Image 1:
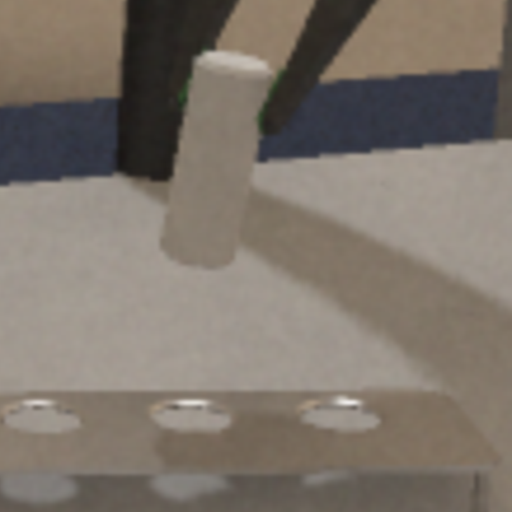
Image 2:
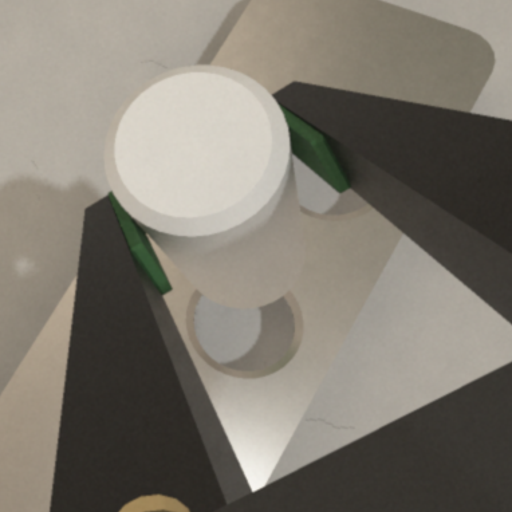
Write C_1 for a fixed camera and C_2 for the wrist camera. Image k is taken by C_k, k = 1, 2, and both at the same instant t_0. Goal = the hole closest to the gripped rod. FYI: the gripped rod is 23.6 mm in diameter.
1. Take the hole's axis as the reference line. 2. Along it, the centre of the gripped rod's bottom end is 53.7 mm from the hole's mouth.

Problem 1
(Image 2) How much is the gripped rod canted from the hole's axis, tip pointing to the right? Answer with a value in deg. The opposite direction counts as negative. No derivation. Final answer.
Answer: 7.1
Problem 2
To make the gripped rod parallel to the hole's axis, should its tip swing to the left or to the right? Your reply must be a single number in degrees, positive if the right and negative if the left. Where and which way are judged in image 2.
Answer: -7.1
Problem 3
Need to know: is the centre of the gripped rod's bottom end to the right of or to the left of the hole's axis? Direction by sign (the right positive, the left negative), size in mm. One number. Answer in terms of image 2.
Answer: -0.8
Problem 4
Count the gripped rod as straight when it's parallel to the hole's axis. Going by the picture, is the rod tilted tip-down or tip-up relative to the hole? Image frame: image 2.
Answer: tip-up
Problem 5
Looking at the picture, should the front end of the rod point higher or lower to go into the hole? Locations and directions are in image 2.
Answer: lower
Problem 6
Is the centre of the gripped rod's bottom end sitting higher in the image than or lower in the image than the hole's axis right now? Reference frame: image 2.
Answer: higher
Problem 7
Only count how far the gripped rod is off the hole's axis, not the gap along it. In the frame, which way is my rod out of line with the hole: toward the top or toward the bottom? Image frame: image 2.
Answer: top
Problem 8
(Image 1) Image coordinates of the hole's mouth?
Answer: (192, 415)
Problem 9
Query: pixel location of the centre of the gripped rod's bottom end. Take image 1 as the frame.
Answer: (195, 257)
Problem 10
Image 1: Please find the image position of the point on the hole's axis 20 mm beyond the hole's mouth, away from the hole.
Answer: (195, 356)
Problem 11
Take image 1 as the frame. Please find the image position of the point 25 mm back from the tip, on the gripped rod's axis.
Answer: (210, 182)
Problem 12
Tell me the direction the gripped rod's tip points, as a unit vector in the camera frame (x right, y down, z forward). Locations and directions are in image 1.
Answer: [-0.13, 0.93, 0.34]
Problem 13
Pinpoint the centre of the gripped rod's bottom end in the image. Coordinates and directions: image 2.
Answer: (242, 251)
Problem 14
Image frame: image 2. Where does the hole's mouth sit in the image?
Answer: (243, 321)
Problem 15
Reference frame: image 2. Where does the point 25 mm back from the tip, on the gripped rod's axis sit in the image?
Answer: (227, 219)
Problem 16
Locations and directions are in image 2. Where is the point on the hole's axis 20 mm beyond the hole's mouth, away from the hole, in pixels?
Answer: (244, 303)
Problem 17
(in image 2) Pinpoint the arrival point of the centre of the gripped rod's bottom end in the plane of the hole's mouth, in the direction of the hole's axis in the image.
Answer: (239, 312)
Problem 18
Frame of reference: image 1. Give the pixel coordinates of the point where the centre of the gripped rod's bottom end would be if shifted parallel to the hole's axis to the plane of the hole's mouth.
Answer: (188, 417)
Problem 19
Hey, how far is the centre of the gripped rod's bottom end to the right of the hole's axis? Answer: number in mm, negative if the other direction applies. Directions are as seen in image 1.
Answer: -1.2
